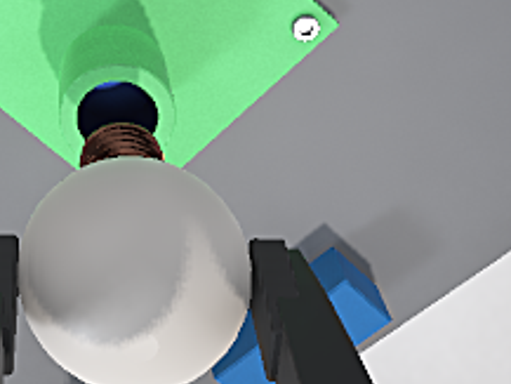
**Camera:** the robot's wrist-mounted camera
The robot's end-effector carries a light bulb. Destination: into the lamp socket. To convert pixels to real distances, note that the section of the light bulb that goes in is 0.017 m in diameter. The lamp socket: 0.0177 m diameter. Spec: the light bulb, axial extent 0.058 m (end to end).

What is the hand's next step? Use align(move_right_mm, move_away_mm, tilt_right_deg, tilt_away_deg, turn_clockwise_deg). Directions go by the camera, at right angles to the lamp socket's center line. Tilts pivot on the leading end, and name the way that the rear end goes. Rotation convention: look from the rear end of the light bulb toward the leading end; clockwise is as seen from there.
align(0.0, 0.3, 0, 0, 0)
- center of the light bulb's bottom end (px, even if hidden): (121, 158)
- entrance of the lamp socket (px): (117, 118)
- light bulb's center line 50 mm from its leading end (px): (136, 314)
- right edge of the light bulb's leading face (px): (160, 154)
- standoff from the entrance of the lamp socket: 18.3 mm
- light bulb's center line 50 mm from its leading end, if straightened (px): (136, 315)
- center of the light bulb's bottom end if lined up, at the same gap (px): (121, 159)
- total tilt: 0 degrees
